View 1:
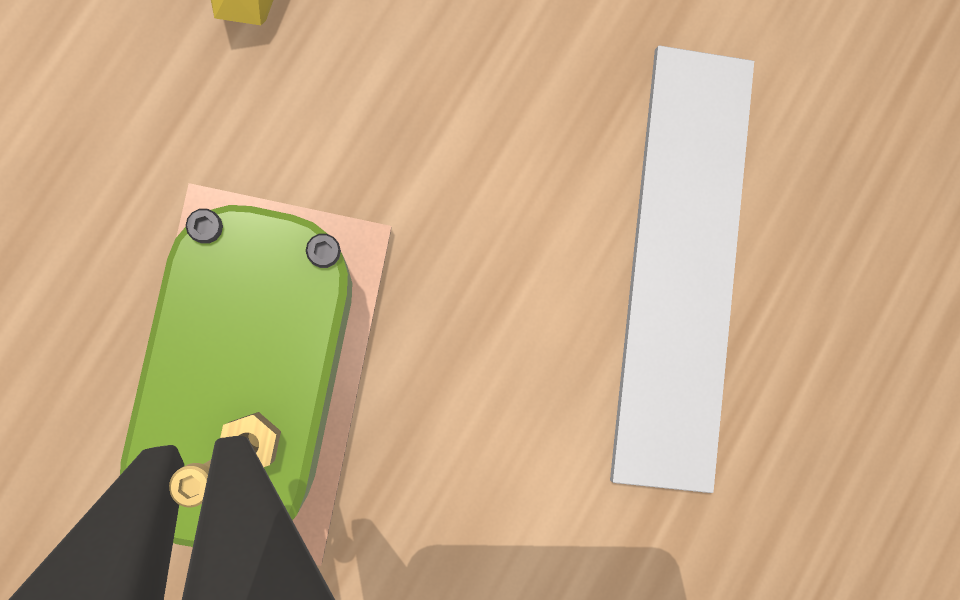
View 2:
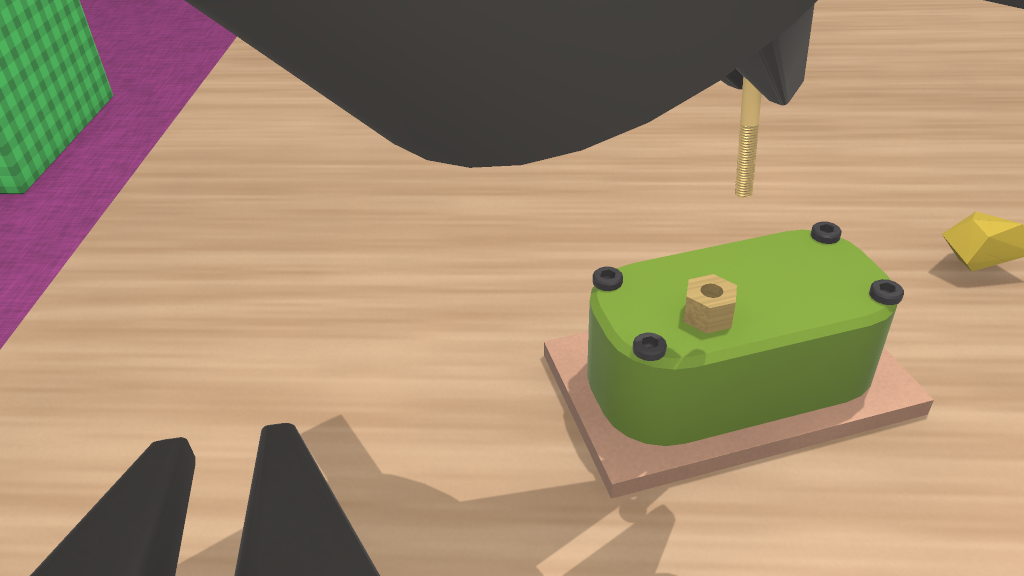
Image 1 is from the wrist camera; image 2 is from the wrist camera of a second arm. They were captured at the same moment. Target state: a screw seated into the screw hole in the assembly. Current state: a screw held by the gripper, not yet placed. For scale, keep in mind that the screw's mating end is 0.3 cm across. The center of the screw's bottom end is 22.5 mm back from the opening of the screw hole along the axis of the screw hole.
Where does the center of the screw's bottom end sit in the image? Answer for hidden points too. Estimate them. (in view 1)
[241, 453]

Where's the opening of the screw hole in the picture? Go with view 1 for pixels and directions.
[246, 445]

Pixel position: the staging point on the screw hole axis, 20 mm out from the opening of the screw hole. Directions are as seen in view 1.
[223, 460]

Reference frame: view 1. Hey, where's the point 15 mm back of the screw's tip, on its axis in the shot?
[211, 472]

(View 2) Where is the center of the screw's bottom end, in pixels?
[743, 193]

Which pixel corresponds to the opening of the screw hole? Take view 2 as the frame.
[711, 290]

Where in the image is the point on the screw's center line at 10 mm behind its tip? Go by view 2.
[748, 139]

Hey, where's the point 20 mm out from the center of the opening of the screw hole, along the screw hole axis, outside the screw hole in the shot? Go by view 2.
[725, 200]

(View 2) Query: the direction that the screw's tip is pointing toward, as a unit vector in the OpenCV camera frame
[0.09, 0.80, 0.59]

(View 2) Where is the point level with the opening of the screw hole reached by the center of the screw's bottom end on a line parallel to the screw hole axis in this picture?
[726, 297]

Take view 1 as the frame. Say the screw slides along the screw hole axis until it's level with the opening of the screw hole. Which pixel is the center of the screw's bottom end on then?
[264, 437]

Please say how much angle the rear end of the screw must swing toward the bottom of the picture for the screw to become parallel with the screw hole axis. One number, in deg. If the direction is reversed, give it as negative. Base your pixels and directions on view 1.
-2

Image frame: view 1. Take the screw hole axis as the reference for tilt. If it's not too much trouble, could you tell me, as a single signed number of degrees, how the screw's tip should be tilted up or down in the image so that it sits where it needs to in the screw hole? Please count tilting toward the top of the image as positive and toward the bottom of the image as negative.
-2°

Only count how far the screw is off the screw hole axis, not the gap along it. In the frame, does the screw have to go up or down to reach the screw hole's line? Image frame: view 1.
It has to go down in the frame.

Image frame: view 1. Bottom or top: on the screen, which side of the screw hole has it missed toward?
top

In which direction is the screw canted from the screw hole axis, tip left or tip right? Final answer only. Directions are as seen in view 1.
right

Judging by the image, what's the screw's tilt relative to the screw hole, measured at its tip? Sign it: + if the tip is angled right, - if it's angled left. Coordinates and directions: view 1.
4°
